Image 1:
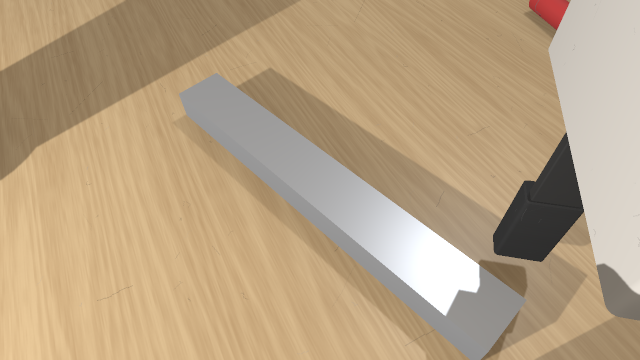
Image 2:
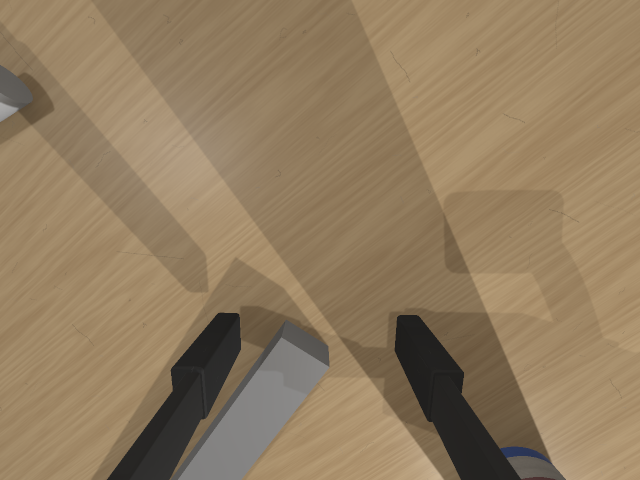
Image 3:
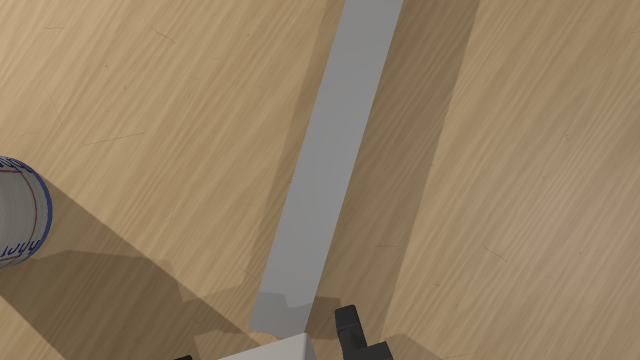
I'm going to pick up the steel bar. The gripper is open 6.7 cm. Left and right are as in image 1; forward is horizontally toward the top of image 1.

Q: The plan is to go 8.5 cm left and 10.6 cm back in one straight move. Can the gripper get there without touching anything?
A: No.
